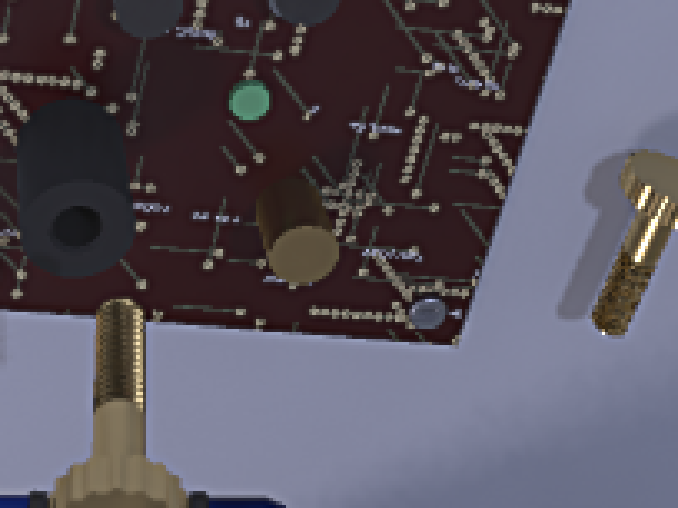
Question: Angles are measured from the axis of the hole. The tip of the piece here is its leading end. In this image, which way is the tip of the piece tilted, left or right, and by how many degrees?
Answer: Right, 6 degrees
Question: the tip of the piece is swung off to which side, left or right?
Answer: right
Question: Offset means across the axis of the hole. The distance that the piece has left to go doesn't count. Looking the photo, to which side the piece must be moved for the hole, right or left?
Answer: Left
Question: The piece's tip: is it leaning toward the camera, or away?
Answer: toward
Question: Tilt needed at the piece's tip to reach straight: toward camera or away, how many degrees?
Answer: Away, 2°
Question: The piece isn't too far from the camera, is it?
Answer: No, it isn't.
